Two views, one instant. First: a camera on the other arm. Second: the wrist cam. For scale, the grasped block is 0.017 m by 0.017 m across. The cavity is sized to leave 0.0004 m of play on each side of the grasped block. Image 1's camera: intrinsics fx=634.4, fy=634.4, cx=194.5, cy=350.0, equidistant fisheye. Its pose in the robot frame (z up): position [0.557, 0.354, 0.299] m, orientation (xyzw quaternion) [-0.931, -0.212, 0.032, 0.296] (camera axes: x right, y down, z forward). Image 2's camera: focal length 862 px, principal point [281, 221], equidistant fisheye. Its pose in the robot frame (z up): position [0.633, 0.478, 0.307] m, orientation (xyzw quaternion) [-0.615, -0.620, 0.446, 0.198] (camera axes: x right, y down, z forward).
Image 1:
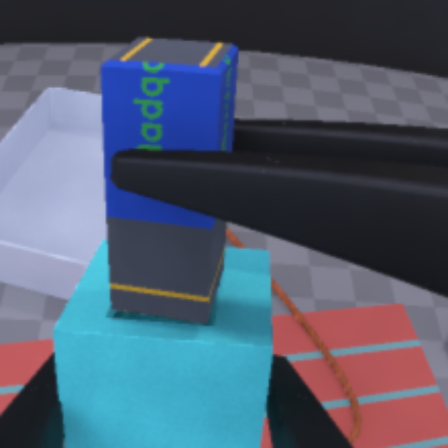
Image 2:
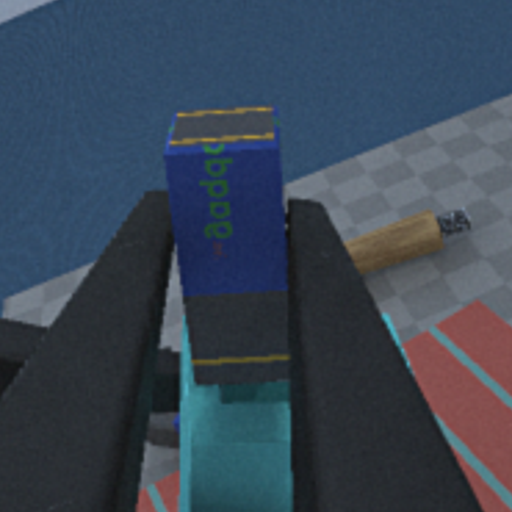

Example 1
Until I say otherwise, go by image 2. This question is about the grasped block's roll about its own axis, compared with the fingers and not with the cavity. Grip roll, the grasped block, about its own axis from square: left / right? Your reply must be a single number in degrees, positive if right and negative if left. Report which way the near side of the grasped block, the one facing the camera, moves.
0
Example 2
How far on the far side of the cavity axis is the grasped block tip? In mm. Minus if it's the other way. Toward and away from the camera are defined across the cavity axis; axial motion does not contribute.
-2
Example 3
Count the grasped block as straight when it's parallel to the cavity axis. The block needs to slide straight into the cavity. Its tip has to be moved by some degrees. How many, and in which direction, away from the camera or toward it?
2 degrees, toward the camera.
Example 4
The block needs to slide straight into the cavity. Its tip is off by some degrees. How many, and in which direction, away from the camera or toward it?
2 degrees, away from the camera.
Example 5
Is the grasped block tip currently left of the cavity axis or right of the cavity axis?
Left
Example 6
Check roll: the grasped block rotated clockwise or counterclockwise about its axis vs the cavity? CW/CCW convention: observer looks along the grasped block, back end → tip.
Clockwise
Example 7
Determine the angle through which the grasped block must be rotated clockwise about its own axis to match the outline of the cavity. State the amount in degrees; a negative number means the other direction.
-6
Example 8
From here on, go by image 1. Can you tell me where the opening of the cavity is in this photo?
[166, 296]
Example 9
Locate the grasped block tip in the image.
[169, 292]
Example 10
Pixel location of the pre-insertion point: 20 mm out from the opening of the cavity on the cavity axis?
[168, 197]
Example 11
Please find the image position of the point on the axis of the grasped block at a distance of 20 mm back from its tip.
[171, 193]
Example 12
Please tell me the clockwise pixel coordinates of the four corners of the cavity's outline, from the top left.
[128, 273], [215, 279], [209, 323], [111, 315]
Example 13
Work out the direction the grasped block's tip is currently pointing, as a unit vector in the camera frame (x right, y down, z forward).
[-0.03, 0.76, 0.65]
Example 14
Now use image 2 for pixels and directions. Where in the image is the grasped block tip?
[245, 356]
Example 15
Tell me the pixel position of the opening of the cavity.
[271, 368]
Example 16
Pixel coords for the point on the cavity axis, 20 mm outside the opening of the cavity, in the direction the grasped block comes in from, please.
[279, 274]
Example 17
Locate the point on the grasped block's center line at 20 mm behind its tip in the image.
[236, 260]
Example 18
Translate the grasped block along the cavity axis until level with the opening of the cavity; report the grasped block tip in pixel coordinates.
[244, 373]
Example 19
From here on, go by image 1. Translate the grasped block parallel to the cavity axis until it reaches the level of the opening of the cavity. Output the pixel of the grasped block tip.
[169, 309]
